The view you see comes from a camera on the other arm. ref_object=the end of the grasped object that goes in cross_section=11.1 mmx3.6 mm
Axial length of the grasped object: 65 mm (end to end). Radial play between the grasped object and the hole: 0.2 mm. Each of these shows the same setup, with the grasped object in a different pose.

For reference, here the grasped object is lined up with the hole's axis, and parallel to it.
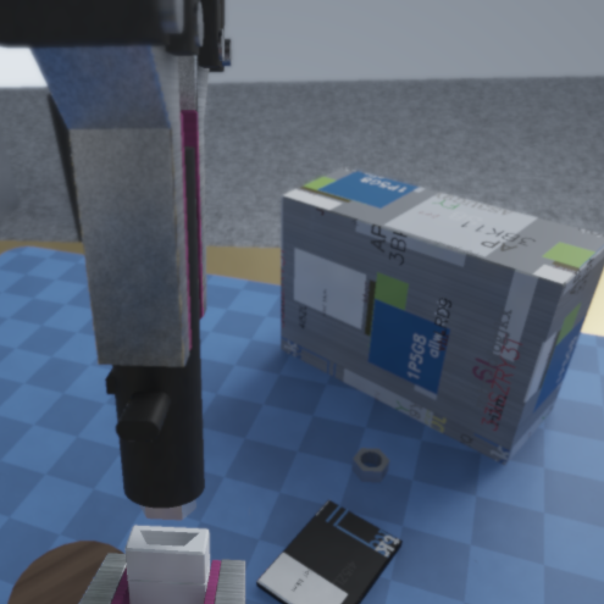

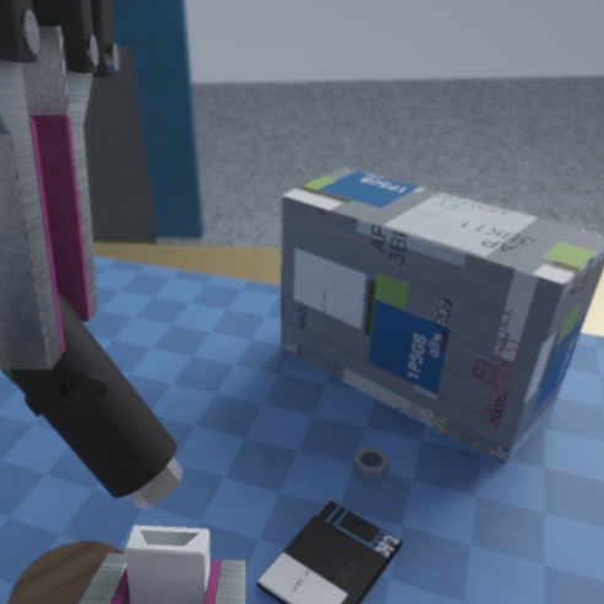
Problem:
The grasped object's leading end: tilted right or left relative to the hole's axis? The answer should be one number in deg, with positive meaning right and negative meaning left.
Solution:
+32
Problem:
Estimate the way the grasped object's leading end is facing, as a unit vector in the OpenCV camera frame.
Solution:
[0.55, 0.77, 0.32]

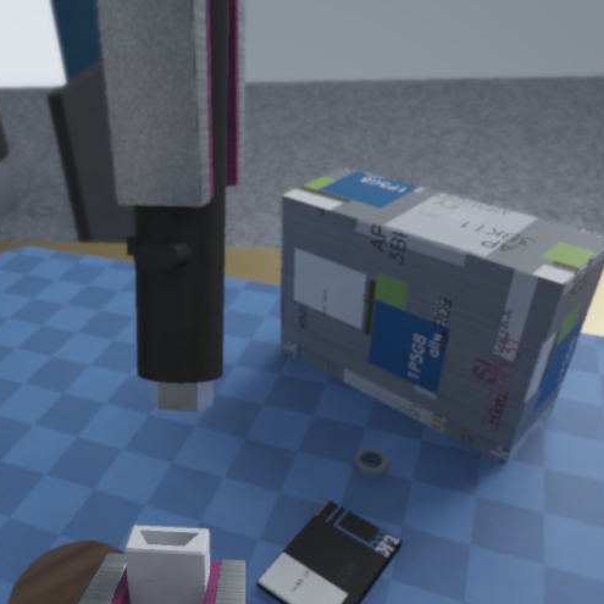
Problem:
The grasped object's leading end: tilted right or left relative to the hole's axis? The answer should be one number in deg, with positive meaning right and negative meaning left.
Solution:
-3
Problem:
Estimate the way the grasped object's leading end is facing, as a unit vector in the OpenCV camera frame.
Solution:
[-0.02, 0.97, 0.22]

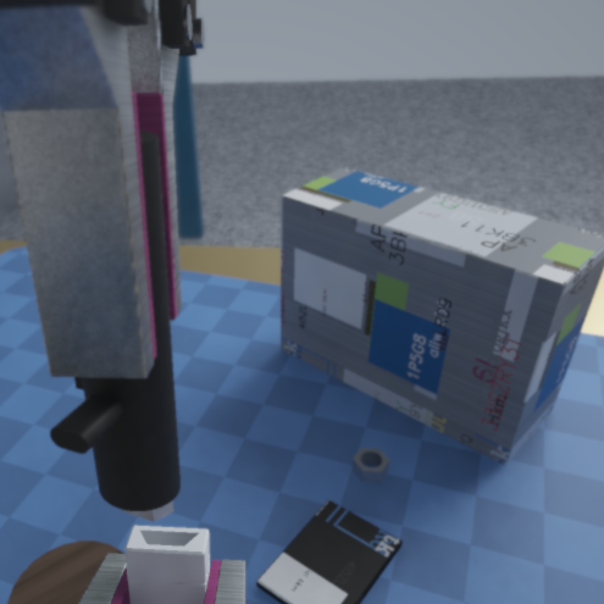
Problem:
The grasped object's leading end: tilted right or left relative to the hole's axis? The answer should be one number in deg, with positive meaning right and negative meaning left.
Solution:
+1
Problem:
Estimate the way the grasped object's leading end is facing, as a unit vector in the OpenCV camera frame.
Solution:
[0.01, 0.87, 0.50]

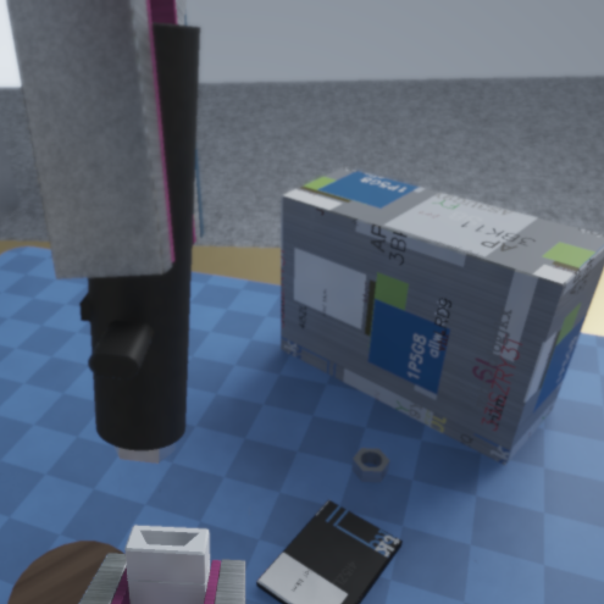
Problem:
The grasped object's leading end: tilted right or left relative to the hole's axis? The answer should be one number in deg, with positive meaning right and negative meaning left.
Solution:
-3
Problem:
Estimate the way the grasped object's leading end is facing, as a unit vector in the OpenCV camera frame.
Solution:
[-0.06, 0.86, 0.50]

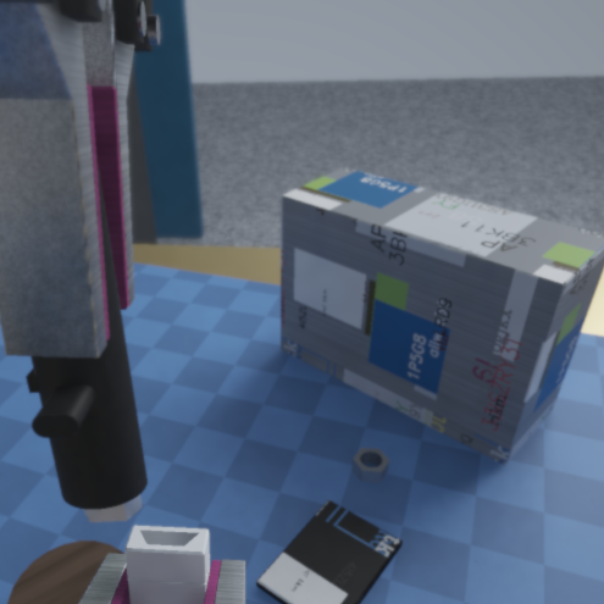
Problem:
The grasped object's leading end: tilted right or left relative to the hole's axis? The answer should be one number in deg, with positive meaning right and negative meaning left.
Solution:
+4
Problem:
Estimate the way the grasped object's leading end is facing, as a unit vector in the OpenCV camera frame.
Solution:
[0.08, 0.92, 0.39]

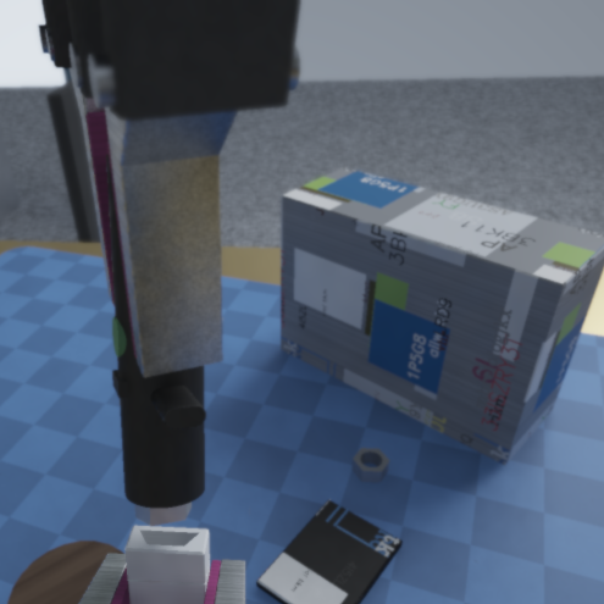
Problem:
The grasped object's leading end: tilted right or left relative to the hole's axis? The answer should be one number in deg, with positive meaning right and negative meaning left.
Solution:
-2
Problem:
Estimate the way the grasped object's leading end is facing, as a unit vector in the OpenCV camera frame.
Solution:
[0.00, 0.95, 0.31]

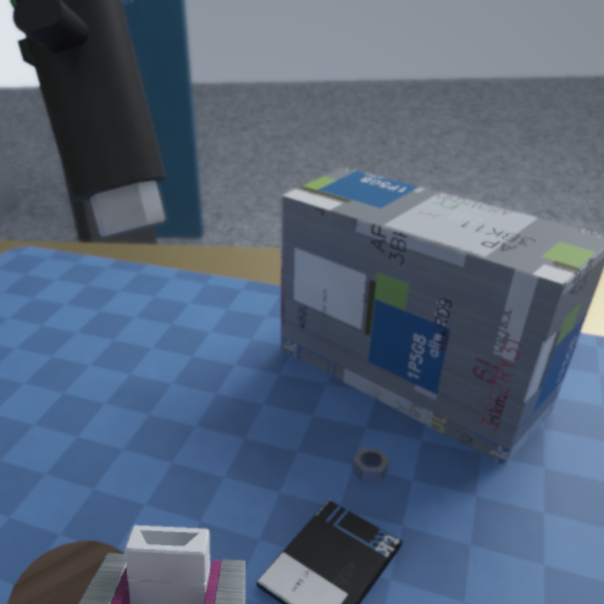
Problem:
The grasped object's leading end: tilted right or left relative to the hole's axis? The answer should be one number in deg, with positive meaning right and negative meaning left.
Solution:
+11
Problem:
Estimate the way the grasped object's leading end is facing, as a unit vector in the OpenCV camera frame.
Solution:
[0.24, 0.95, 0.21]
